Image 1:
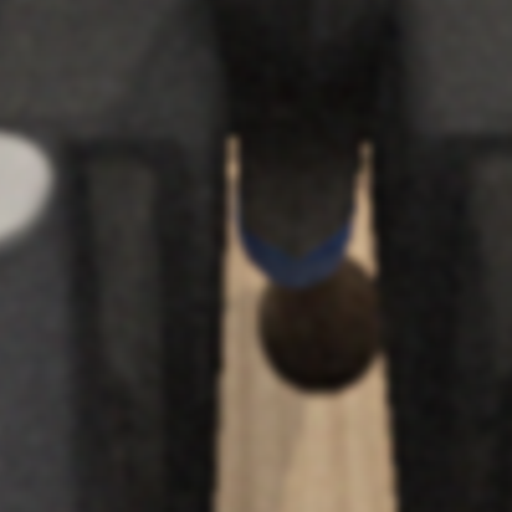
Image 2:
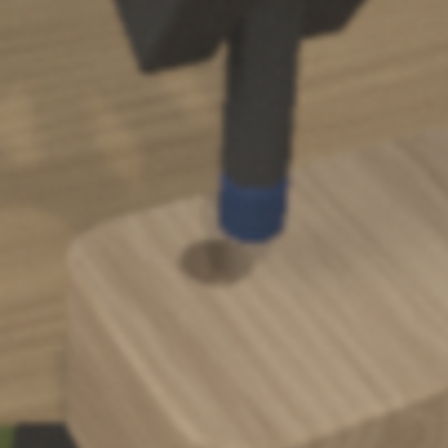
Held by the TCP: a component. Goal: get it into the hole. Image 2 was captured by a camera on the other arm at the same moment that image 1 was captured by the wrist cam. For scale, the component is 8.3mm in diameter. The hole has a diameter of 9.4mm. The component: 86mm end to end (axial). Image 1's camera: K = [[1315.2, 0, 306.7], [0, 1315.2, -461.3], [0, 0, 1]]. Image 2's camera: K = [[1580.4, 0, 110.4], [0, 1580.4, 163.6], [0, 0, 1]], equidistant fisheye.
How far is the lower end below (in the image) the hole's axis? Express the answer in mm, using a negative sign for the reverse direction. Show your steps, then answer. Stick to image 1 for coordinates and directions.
Lower end at (294, 221), hole at (321, 319)
Gap along the axis ≈ 8.0 mm
Pushed straight in, it lands at (293, 247)
Its miss has a component of 71.8 px up in the image
Scale that way ≈ 15.48 px/mm
Offset = 71.8 / 15.48 = 4.6 mm
Answer: -4.6

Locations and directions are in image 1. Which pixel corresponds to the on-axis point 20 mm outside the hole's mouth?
(328, 258)

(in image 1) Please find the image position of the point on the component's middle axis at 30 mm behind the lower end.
(299, 82)

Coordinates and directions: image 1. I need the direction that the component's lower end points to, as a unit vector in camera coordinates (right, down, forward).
[-0.02, 0.64, 0.77]

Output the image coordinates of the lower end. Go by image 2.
(251, 228)

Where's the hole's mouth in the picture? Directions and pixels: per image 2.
(216, 261)

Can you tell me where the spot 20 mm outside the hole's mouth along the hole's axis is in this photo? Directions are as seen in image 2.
(223, 128)

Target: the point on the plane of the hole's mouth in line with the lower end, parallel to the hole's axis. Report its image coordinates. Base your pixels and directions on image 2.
(247, 280)

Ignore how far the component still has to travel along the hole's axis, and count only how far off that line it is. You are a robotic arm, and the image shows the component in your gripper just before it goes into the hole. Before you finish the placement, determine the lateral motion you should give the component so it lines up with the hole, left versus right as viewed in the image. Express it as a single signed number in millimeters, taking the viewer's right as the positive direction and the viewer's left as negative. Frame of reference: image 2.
-3.9 mm

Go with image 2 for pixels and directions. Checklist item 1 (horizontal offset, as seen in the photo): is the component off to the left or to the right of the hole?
Right

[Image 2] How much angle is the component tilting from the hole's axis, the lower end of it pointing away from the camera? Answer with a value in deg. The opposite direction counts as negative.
0
